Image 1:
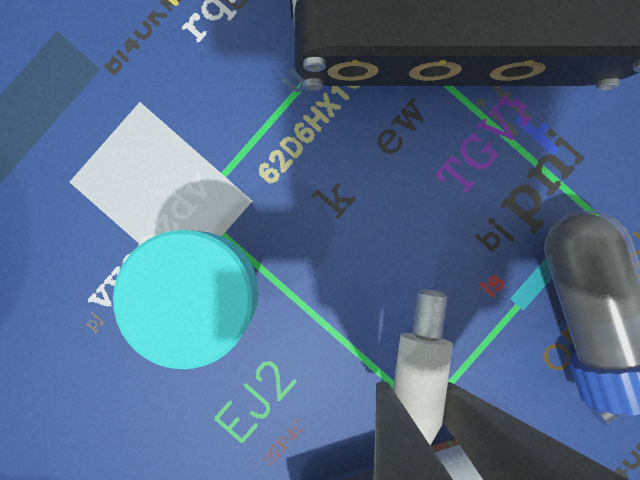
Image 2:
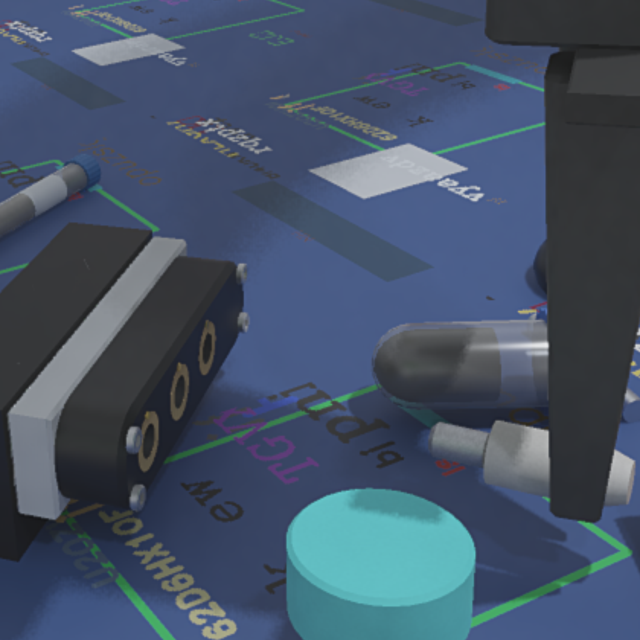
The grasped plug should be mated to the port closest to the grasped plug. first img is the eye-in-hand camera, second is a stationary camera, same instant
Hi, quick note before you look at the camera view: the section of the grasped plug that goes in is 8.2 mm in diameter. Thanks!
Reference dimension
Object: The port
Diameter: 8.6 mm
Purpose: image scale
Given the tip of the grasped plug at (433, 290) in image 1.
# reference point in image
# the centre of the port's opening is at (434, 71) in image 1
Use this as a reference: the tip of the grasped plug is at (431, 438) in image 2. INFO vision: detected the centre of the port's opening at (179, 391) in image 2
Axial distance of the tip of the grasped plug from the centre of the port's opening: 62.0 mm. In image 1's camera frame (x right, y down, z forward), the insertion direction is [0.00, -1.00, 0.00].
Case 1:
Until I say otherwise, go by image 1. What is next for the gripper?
Tilt the grasped plug's rear end 7° right and 3° away from the camera, pivoting on its leading end. Move the grasped plug 2.6 mm towards the camera. Then slide it straight in.
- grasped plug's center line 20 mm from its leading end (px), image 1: (423, 359)
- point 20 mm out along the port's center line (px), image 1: (434, 142)
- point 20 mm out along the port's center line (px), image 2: (256, 403)
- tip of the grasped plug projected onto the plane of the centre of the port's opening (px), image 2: (180, 400)
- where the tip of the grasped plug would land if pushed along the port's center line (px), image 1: (433, 74)

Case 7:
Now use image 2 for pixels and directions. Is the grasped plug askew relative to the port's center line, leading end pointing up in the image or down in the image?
up

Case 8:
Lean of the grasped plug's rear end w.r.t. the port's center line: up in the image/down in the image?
down
